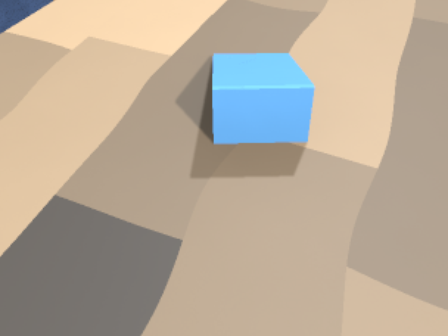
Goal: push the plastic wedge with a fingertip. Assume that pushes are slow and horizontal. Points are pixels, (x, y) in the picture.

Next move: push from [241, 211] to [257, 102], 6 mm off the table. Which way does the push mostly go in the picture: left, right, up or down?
up

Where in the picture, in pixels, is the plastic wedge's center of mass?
[257, 90]

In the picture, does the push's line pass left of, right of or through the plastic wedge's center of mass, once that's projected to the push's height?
Through it

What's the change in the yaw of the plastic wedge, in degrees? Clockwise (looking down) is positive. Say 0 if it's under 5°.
0
